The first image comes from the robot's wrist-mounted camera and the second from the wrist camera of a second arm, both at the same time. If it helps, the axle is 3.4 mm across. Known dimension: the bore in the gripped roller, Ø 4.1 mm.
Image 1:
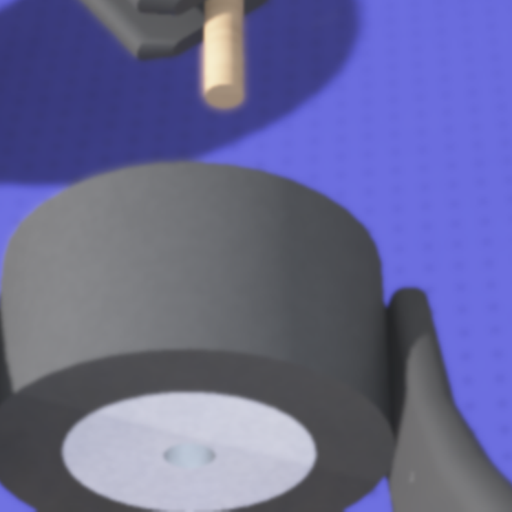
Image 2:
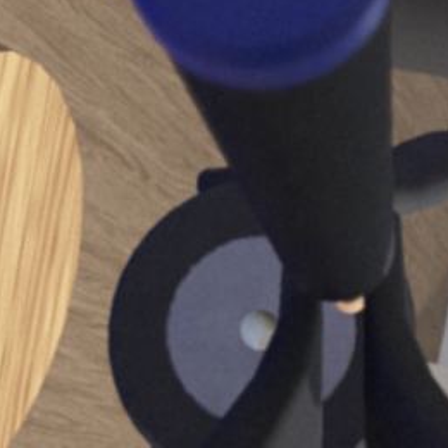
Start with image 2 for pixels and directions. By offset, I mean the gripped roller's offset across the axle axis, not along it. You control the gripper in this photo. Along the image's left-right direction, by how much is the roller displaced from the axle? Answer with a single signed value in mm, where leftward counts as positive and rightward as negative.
+9.7 mm
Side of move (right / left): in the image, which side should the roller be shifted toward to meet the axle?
Right
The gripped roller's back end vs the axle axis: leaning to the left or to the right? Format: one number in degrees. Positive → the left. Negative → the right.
-1
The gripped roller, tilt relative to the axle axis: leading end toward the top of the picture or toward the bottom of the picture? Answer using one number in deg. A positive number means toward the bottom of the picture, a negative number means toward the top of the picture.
-1
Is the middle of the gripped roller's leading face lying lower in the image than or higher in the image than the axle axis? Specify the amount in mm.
Lower, 2.2 mm
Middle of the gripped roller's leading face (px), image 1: [193, 270]
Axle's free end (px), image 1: [224, 96]
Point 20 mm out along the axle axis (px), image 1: [225, 295]
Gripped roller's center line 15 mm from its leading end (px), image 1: [190, 427]
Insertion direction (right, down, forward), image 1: [-0.02, -0.77, 0.63]
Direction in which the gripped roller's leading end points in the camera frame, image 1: [-0.01, -0.76, 0.65]
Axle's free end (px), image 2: [349, 295]
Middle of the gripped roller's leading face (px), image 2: [260, 329]
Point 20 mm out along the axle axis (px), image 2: [355, 316]
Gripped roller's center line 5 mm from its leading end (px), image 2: [265, 334]
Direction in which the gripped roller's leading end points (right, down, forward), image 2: [-0.05, -0.29, -0.96]
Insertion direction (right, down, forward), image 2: [-0.03, -0.28, -0.96]
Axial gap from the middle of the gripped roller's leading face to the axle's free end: 11.5 mm
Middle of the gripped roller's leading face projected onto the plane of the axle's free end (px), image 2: [250, 318]
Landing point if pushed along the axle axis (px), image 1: [194, 162]
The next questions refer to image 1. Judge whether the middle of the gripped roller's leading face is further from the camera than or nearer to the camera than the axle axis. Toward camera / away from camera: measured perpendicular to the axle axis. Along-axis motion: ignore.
Further
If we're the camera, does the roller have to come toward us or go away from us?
toward us
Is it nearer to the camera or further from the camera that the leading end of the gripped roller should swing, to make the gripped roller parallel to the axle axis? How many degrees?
Nearer, 1 degree
